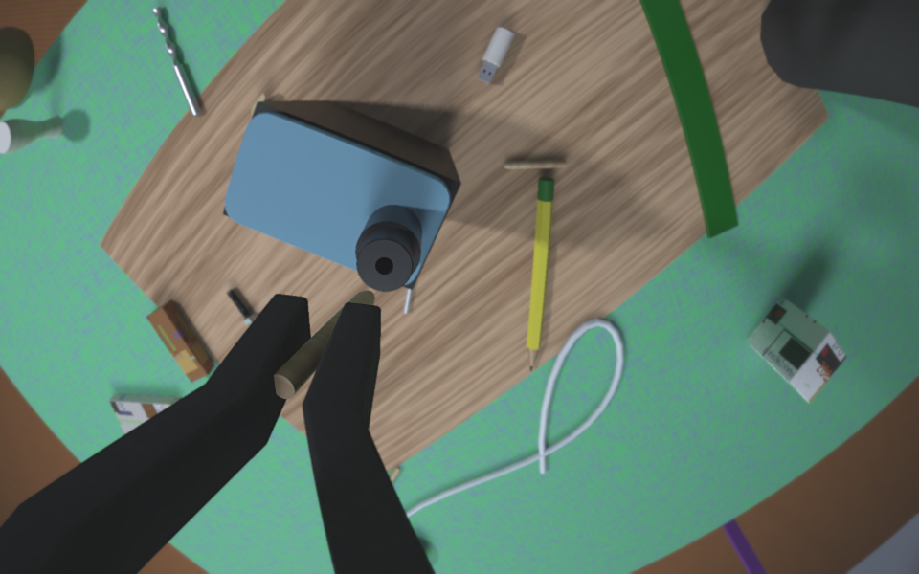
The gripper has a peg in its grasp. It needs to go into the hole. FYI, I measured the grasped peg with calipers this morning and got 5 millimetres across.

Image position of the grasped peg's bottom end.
[368, 296]
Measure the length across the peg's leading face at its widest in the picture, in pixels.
14
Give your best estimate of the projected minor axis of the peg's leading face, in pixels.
12
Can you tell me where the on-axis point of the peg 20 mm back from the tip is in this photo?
[331, 335]
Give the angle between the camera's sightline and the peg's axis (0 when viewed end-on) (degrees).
33
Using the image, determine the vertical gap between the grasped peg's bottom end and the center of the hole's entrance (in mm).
23
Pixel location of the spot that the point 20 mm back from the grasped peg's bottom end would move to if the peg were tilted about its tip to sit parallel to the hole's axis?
[356, 337]
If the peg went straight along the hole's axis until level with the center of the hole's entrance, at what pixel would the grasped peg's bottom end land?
[378, 263]
